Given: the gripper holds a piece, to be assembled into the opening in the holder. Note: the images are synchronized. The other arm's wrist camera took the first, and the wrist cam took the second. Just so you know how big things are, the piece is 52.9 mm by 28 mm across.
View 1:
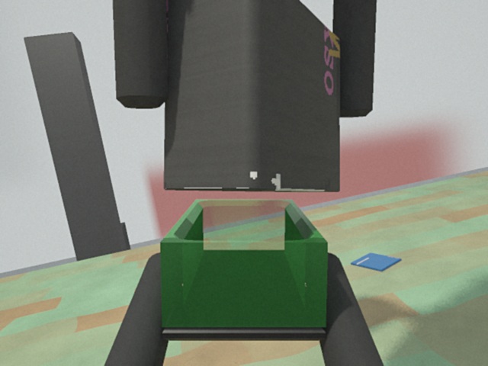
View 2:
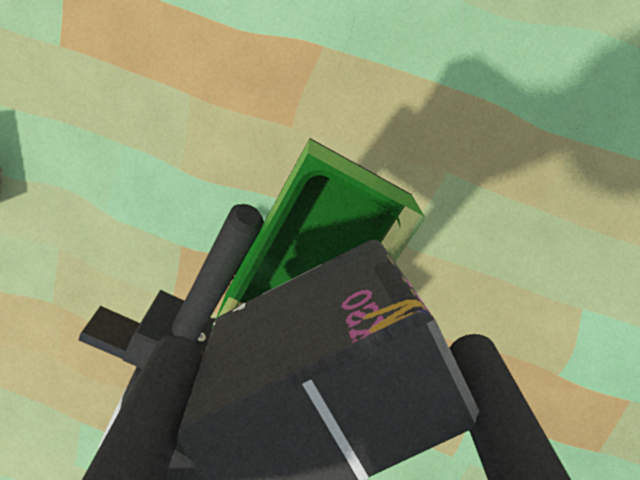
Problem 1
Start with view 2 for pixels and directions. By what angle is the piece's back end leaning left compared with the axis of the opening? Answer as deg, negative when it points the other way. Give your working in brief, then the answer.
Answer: Leading end at (315, 318)
30 mm back along its center line: (323, 374)
If it were straight, that would be at (314, 388)
The difference has a component of 9.1 px right
At about 4.39 px/mm, that's 9.1 / 4.39 = 2.1 mm
Its back end leans asin(2.1 / 30) = 4° that way, so its leading end points left
Answer: -4
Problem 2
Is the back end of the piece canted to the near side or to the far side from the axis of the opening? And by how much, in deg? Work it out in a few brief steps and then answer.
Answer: Leading end at (315, 318)
30 mm back along its center line: (323, 374)
If it were straight, that would be at (314, 388)
The difference has a component of 13.2 px to the near side
At about 3.57 px/mm, that's 13.2 / 3.57 = 3.7 mm
Its back end leans asin(3.7 / 30) = 7° that way, so its leading end points to the far side
Answer: near side, 7°
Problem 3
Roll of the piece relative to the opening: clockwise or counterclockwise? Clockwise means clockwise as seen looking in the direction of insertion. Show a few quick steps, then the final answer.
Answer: Across its leading end, its midline runs from (234, 359) to (399, 277)
Matched to the opening, that would run from (273, 392) to (361, 240)
So it's rolled about 35° clockwise
Answer: clockwise
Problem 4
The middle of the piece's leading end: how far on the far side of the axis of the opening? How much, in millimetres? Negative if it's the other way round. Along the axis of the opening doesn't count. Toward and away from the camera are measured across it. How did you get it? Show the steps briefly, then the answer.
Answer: View 2: leading end at (315, 318), opening at (313, 275)
View 1: leading end at (262, 191), opening at (243, 214)
Let g be the gap along the axis, d the offset away from view 2's camera, and s the offset to the right in view 2
s ≈ 1.0 mm
In view 2 it looks 12.3 mm out along the axis: 0.45 g + 0.89 d - 0.01 s = 12.3
In view 1 it looks 6.7 mm out along the axis: 0.98 g - 0.17 d + 0.09 s = 6.7
Solving: g = 8.4 mm, d = 9.6 mm
Answer: +9.6
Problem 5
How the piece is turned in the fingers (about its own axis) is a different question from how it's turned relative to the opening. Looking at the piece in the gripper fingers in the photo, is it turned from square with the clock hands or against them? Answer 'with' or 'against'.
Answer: against
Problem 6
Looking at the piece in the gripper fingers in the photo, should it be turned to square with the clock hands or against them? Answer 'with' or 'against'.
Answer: with
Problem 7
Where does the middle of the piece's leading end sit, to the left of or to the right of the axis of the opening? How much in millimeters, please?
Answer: right, 1.0 mm
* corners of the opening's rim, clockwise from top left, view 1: (204, 200), (283, 200), (309, 238), (178, 238)
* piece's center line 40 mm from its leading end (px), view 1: (263, 51)
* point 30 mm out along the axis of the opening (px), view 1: (243, 116)
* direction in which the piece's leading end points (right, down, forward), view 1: [-0.01, 1.00, -0.03]
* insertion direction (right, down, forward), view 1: [0.00, 0.99, 0.11]
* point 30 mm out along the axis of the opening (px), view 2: (311, 332)
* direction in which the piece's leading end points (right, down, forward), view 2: [-0.07, -0.27, 0.96]
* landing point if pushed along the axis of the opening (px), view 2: (316, 304)
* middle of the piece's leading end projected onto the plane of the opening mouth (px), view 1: (262, 220)
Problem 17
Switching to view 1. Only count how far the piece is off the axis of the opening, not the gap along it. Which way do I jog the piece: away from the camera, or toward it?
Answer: away
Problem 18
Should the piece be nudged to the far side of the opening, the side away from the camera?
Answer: Yes
